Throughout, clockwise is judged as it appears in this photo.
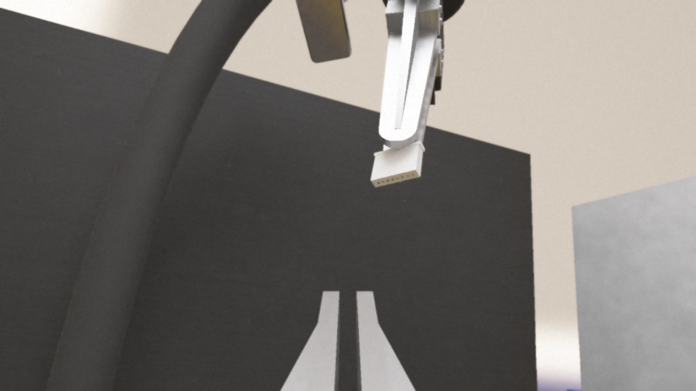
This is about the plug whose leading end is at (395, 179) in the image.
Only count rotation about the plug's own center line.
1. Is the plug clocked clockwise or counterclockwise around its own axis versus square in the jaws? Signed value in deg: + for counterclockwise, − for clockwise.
18
